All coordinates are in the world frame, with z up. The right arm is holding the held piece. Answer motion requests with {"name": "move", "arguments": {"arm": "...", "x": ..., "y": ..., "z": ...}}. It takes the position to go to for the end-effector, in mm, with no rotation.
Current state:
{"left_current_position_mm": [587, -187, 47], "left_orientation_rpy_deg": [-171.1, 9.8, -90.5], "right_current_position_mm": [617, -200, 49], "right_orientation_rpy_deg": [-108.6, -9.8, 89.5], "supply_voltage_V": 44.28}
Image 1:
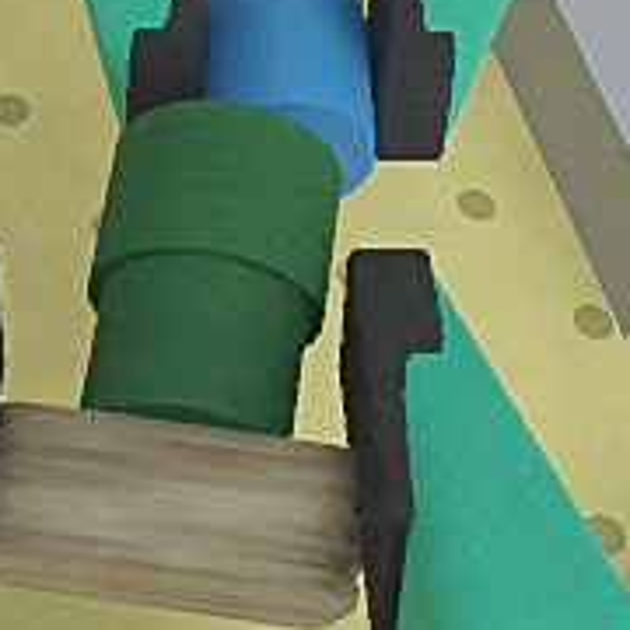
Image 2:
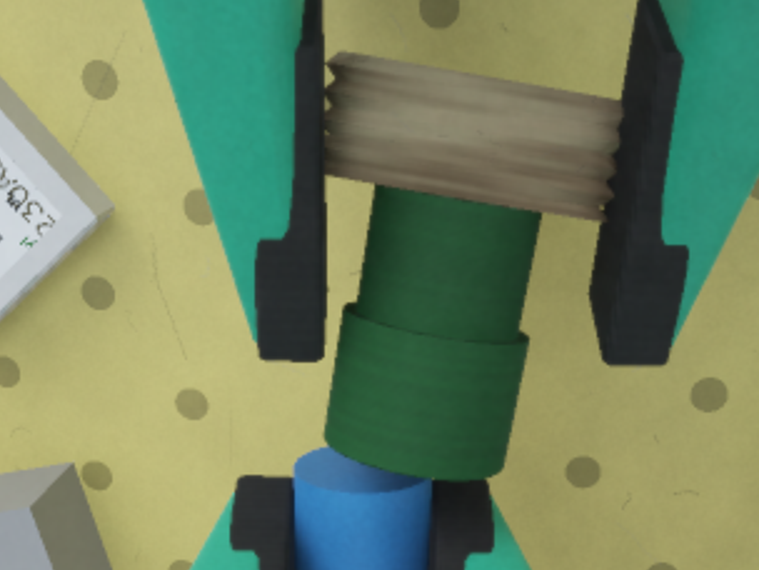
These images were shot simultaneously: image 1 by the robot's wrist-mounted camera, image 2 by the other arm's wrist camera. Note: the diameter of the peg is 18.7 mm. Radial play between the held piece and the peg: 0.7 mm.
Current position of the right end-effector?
[617, -200, 49]
